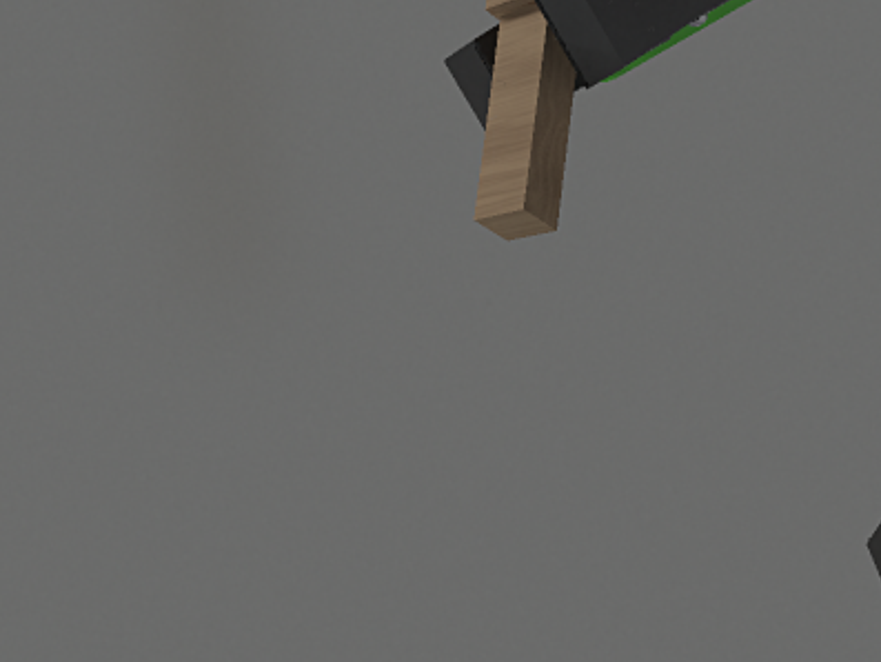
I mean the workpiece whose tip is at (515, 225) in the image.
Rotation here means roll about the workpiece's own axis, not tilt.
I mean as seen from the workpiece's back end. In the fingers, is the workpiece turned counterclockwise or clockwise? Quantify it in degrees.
Counterclockwise, 16°

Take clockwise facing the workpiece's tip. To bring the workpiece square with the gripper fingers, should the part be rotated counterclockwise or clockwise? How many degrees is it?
Counterclockwise, 16°

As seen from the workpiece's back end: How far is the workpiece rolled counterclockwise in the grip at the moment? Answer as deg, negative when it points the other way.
16

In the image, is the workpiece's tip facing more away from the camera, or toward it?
Toward
